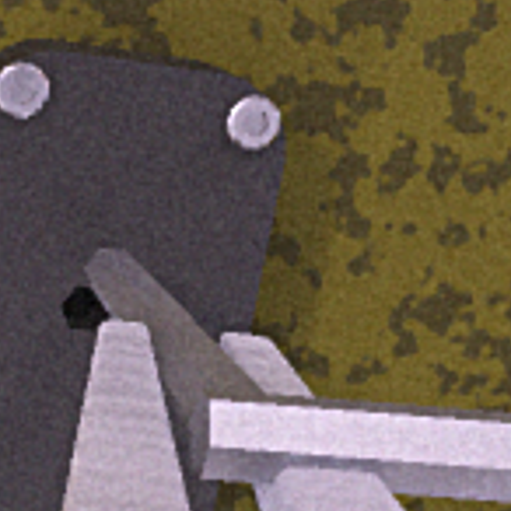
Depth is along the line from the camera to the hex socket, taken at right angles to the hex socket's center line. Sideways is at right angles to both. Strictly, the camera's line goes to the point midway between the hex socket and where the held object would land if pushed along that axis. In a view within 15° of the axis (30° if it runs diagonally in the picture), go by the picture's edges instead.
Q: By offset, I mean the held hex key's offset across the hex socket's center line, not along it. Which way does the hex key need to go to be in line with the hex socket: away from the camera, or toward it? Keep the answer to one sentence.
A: It needs to go away from the camera.
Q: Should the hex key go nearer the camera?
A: No
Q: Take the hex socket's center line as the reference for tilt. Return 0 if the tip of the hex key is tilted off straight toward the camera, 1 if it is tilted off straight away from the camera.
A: 1
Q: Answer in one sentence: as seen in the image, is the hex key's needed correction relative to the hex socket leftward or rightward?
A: Its needed correction is leftward.
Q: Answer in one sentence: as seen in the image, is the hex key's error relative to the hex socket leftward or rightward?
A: Its error is rightward.
